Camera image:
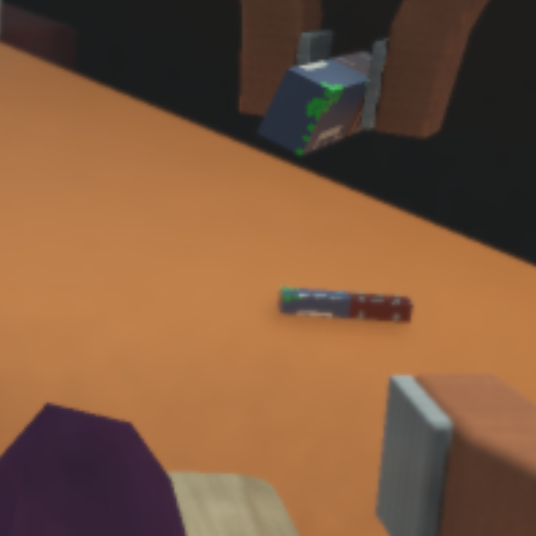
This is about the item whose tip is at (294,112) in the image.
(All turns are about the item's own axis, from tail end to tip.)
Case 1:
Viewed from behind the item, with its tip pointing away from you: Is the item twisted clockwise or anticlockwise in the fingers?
anticlockwise
